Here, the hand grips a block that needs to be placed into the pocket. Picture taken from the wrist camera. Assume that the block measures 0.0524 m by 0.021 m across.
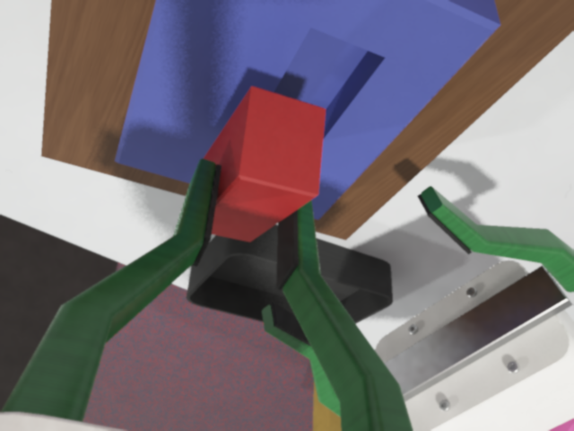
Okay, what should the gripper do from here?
Swing the block's rear end 14° toward the viewer, pivoting on its leading end. Move the block 14.9 mm to the right. Then guide it straight in.
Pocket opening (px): (306, 106)
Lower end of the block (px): (256, 135)
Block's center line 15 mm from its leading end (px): (250, 181)
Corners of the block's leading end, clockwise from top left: (253, 86), (322, 107), (258, 171), (204, 158)
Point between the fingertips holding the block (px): (251, 190)
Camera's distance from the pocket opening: 17.3 cm
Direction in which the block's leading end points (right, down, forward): [0.10, -0.94, 0.32]
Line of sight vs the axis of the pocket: 45°
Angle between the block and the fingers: 28°
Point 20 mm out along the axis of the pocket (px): (304, 155)
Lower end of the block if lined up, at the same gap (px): (305, 140)
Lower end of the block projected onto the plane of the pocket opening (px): (260, 101)
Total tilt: 14°
